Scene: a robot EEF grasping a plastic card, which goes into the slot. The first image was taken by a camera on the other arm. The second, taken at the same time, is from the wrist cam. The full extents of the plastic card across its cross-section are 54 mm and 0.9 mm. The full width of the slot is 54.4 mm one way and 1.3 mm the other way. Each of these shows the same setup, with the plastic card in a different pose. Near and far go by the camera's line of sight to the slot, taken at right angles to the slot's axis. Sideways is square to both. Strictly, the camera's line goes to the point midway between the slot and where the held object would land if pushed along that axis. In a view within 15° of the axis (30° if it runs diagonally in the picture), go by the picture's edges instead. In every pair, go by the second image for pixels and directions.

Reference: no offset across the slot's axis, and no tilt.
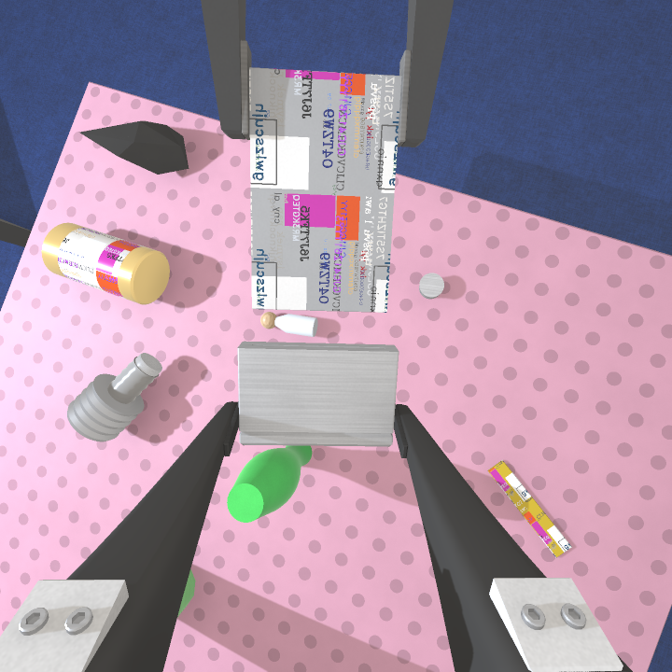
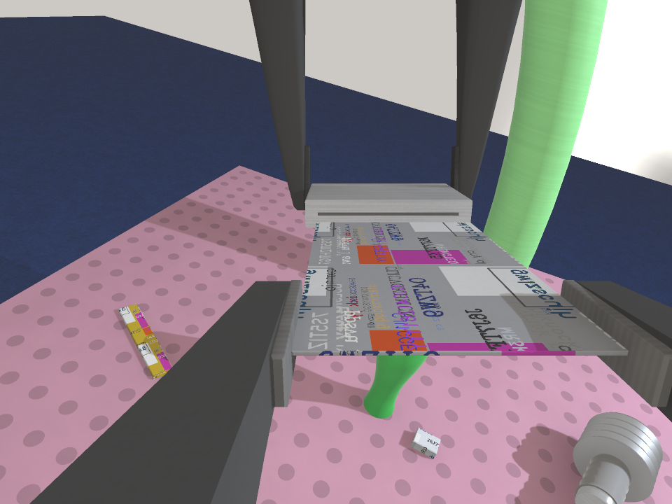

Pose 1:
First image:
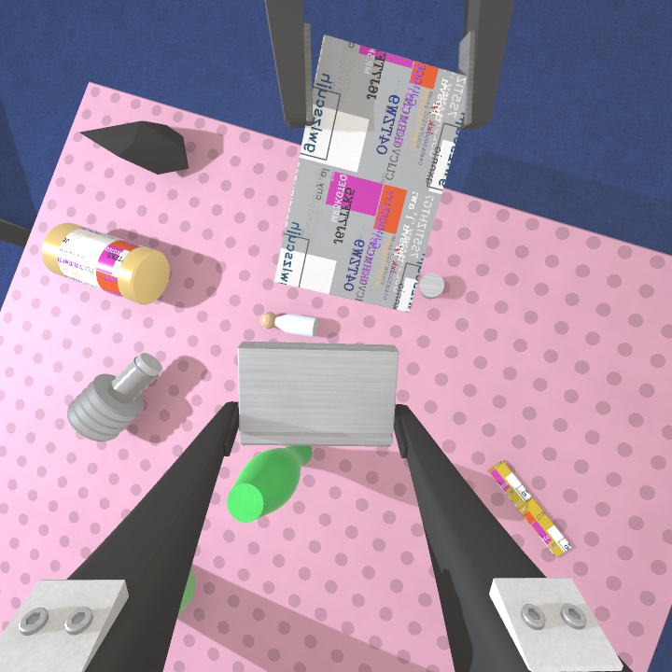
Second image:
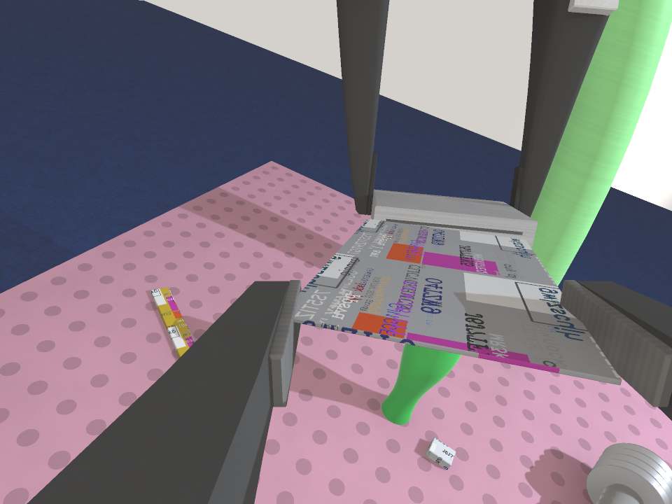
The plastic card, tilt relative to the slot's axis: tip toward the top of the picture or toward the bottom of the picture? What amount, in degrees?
down, 1.4 deg
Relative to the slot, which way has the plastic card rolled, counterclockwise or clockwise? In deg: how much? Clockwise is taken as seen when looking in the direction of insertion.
counterclockwise, 0.5 deg
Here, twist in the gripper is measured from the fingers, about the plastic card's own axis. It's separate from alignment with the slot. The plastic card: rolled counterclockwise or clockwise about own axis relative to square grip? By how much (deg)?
clockwise, 4.7 deg
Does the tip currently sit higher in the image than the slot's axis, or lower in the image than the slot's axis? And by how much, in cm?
higher, 0.41 cm
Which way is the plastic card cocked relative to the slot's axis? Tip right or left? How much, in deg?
right, 11.2 deg
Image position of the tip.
(443, 229)
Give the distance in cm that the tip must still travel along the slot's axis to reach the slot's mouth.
2.09 cm

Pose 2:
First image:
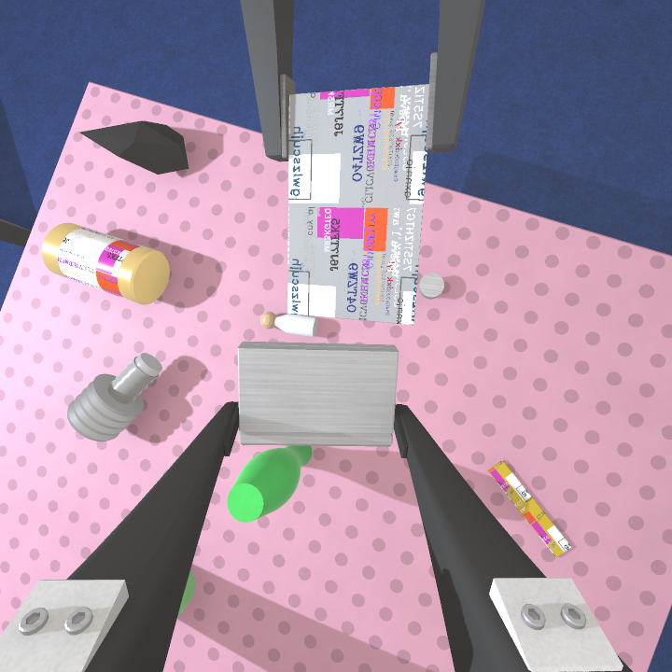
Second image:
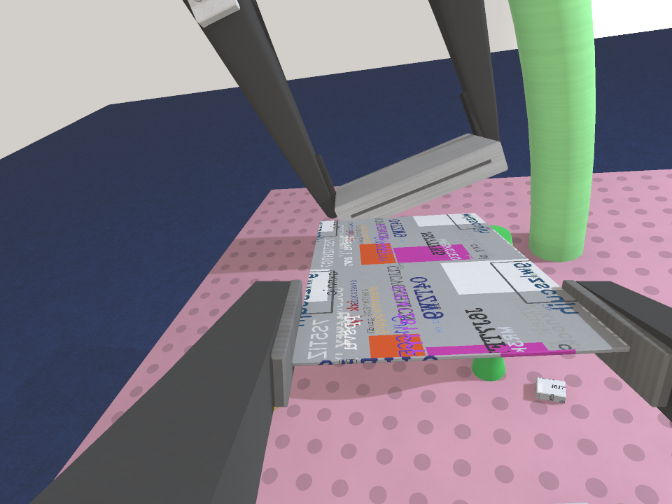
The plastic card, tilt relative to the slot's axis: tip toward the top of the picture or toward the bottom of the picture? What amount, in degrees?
0.0 deg
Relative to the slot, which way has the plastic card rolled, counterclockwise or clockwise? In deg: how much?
clockwise, 19.3 deg
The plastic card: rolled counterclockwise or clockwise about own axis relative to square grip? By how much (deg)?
counterclockwise, 3.5 deg
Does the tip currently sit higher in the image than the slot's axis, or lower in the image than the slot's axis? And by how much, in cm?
lower, 0.81 cm
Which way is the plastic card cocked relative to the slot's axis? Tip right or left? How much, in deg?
0.0 deg
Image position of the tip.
(396, 218)
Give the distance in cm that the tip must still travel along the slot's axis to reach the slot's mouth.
1.10 cm

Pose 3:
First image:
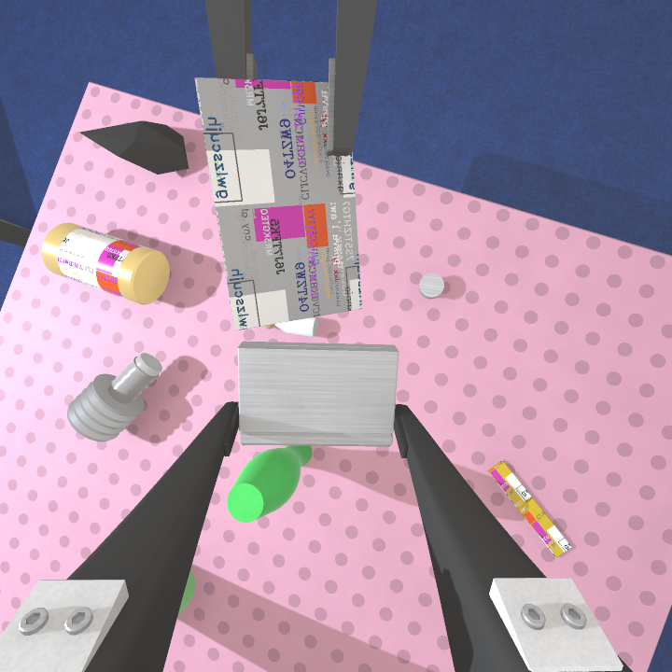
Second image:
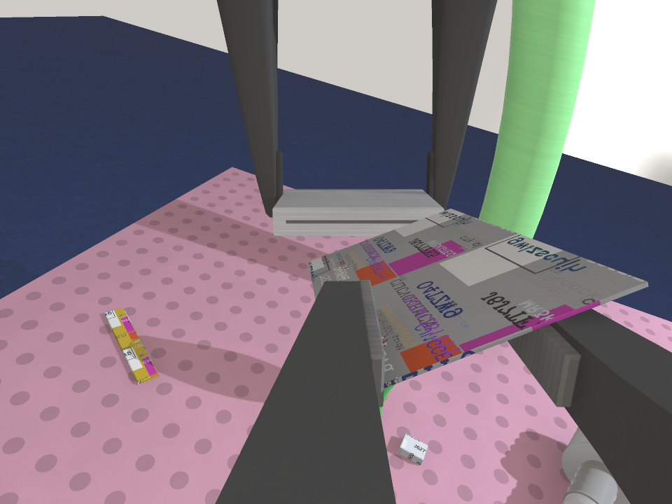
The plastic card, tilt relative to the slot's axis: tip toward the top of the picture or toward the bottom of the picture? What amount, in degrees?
down, 4.1 deg
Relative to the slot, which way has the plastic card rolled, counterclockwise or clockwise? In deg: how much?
counterclockwise, 19.3 deg
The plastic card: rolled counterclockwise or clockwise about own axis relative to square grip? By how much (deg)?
counterclockwise, 19.5 deg
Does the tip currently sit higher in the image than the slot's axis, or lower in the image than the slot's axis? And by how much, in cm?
lower, 0.25 cm
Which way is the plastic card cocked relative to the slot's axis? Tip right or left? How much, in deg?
left, 6.6 deg
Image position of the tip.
(380, 236)
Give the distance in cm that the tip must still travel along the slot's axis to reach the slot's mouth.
1.07 cm

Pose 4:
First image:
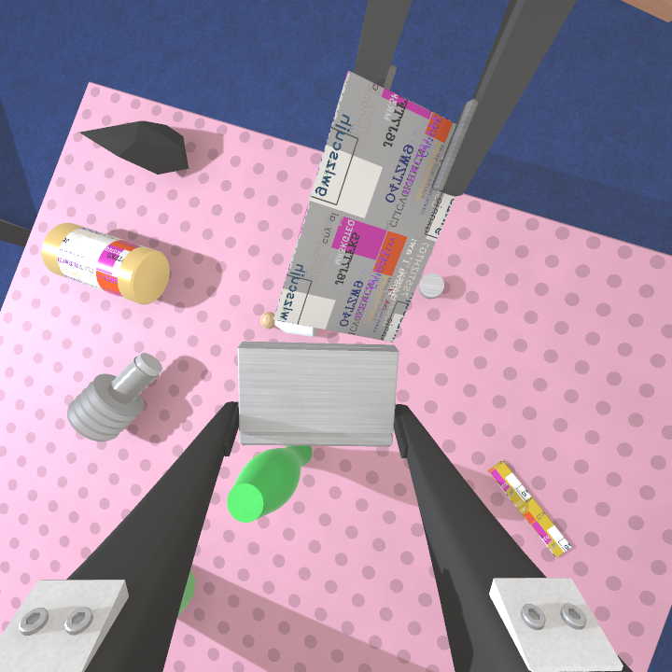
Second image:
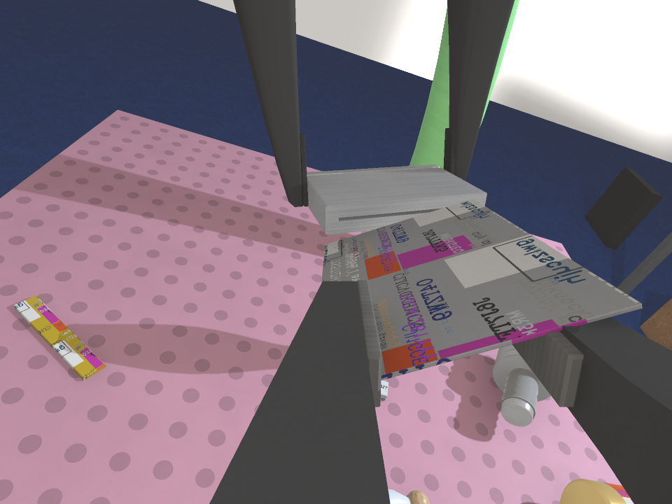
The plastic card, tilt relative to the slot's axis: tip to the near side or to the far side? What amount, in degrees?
far side, 18.5 deg
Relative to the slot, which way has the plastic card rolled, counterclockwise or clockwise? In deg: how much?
counterclockwise, 18.0 deg
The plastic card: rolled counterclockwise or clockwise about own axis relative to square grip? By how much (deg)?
counterclockwise, 18.0 deg
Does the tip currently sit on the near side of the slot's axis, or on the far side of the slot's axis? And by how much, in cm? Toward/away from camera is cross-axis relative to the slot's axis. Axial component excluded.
near side, 0.48 cm
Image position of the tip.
(398, 223)
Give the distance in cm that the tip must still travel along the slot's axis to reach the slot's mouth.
0.62 cm

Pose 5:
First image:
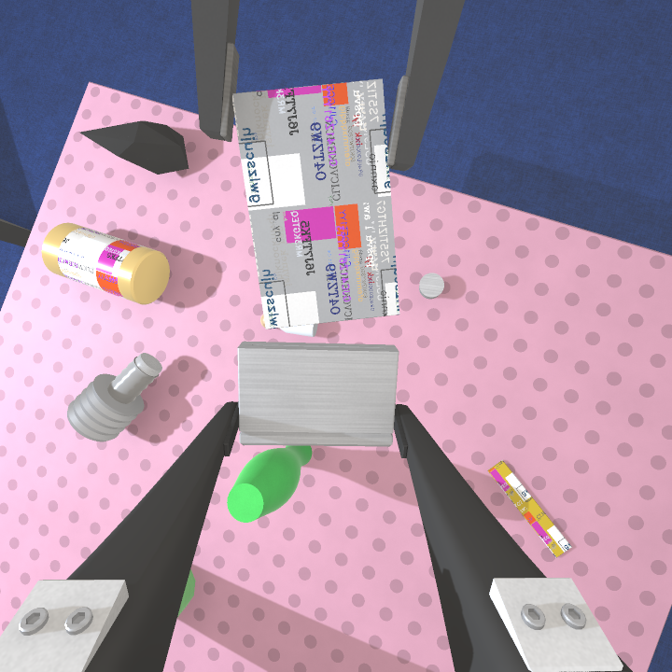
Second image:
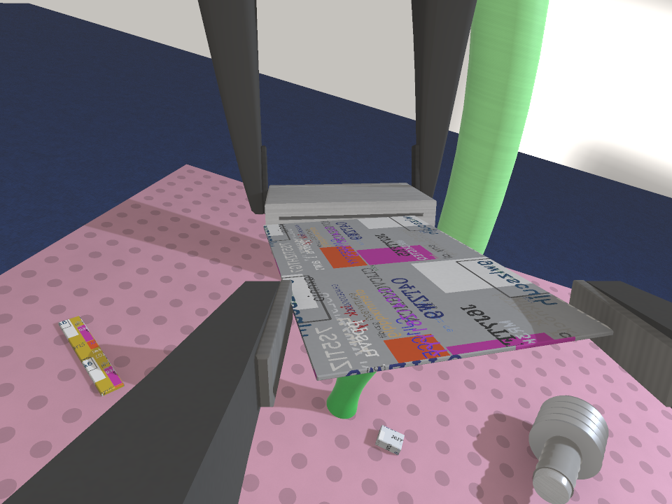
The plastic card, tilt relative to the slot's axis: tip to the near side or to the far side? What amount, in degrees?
near side, 4.4 deg
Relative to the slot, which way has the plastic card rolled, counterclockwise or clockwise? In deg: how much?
0.0 deg
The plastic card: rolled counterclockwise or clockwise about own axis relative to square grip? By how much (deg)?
clockwise, 0.2 deg
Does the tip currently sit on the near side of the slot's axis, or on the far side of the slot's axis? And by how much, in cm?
near side, 0.35 cm
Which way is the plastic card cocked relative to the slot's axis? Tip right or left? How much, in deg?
left, 6.6 deg
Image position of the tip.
(341, 221)
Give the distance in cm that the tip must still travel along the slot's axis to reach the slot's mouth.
1.06 cm
